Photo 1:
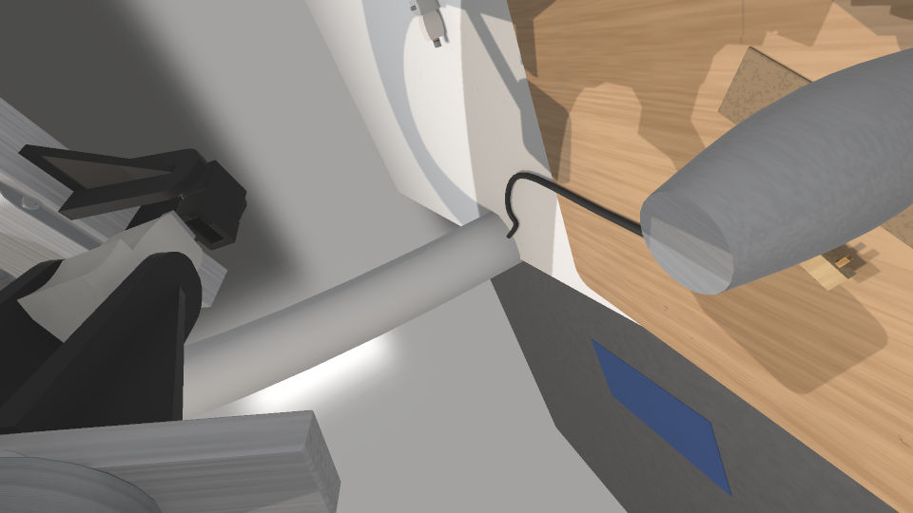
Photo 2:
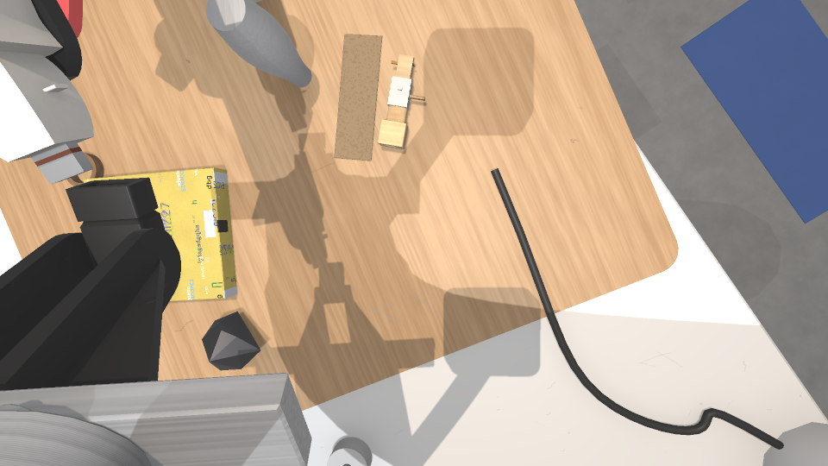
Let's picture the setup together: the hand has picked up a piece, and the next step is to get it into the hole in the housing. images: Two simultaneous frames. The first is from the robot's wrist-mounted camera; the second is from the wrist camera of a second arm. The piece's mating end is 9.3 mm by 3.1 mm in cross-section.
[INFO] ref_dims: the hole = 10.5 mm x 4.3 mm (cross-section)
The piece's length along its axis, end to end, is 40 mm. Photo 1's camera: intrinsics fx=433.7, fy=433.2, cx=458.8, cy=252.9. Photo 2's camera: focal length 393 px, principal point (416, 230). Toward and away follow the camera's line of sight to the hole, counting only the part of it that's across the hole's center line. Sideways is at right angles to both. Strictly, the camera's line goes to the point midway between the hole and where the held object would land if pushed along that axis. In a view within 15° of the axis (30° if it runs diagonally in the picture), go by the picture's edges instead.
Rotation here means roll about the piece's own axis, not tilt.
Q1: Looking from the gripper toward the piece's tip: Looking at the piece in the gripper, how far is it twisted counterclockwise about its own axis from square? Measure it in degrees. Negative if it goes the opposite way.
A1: 17.1

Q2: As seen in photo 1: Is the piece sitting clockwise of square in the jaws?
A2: no

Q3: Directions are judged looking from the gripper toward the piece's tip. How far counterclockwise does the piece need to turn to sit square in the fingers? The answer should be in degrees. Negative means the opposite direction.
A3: -17.1
